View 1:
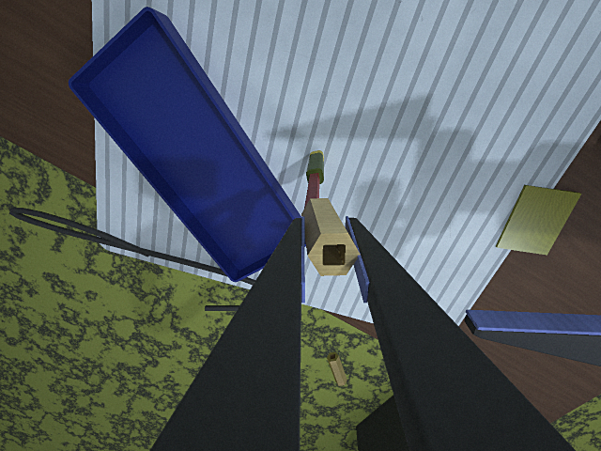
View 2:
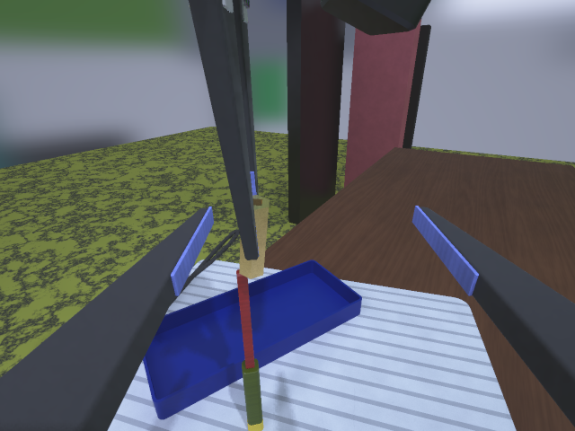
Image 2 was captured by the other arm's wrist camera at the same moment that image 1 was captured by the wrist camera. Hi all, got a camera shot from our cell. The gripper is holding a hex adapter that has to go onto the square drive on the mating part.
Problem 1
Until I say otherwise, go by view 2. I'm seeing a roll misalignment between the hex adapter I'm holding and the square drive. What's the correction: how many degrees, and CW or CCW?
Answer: 10° CCW

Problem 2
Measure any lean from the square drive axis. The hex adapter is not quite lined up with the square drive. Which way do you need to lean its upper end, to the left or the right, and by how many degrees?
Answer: To the left, 5°

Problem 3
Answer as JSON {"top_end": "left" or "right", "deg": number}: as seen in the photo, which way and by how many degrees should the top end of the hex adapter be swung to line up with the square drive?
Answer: {"top_end": "left", "deg": 5}

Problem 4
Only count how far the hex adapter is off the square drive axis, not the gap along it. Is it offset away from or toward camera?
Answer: Toward

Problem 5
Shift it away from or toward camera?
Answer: Away

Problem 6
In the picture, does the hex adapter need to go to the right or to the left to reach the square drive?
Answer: It needs to go to the left.

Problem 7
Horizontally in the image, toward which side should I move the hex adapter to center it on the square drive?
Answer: The left.

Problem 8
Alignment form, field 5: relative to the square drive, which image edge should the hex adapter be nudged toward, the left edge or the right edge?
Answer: Left edge

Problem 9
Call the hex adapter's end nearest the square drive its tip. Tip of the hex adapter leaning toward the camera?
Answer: No
